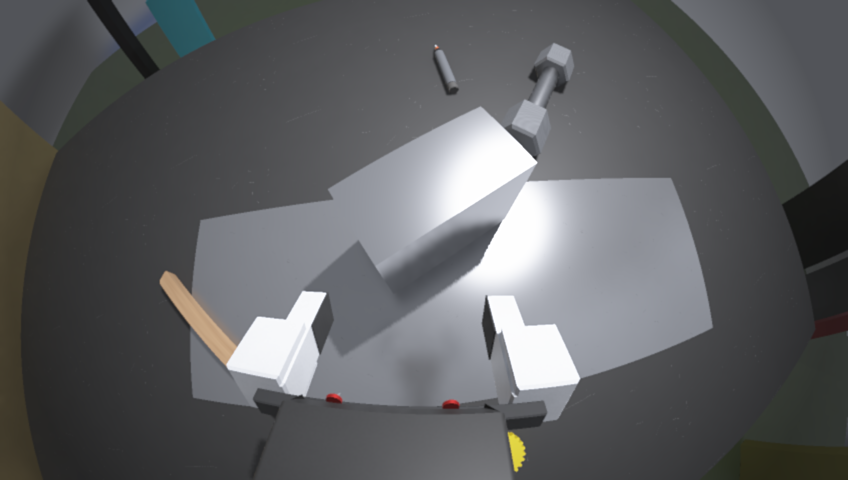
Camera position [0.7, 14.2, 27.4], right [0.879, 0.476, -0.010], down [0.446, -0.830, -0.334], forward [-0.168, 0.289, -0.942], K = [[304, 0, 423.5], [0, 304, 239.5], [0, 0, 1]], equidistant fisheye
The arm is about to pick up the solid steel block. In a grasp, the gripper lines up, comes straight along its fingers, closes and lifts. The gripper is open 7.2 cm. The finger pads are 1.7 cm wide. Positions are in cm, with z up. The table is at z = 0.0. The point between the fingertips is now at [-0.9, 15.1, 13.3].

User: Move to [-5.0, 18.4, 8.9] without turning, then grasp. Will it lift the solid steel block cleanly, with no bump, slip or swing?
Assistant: No.
